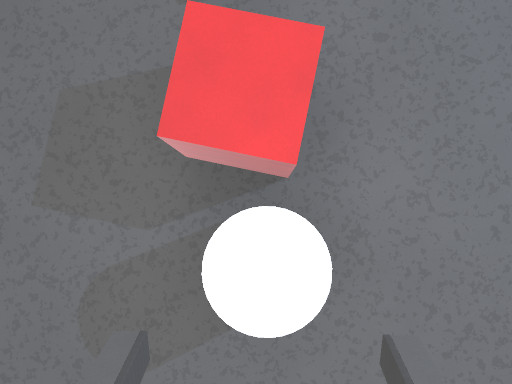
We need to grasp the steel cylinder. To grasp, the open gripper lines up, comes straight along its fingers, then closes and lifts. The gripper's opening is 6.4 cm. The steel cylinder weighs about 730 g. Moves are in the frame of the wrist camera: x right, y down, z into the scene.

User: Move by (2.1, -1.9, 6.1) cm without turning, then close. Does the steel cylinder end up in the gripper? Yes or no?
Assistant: No

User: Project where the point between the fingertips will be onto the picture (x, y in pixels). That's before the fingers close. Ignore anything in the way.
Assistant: (308, 247)

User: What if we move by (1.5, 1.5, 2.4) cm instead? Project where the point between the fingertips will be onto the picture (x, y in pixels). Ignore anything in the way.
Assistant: (307, 361)
